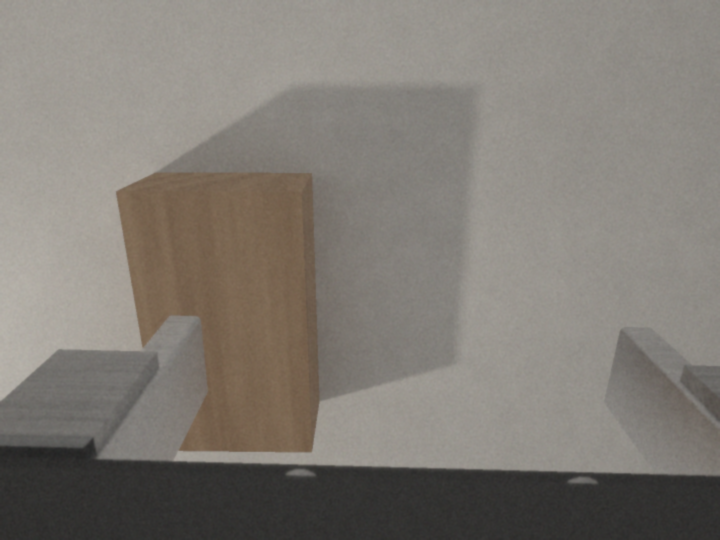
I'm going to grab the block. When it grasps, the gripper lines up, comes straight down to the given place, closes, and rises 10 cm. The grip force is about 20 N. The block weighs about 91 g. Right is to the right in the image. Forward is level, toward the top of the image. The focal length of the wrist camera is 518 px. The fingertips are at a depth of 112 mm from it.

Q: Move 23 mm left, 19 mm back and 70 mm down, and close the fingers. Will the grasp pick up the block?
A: No

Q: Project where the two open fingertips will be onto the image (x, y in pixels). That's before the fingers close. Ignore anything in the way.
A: (203, 300) and (449, 306)

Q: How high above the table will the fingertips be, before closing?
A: 10 mm

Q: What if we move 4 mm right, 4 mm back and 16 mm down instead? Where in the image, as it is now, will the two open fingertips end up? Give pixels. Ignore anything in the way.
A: (243, 335) and (596, 344)

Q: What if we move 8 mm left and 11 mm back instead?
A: (176, 399) and (566, 409)

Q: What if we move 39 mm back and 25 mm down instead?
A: (245, 428) and (548, 436)
